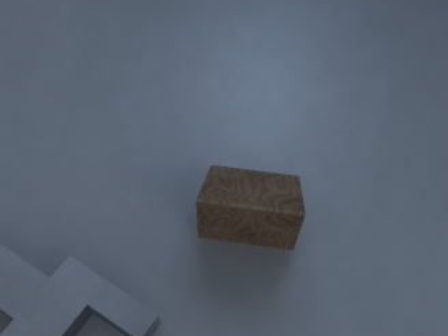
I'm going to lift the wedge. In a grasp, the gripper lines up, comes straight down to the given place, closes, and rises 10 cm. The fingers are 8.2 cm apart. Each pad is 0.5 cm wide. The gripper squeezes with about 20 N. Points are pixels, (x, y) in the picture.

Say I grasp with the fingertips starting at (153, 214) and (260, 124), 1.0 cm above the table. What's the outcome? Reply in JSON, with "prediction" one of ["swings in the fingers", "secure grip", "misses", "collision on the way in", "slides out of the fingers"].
{"prediction": "slides out of the fingers"}
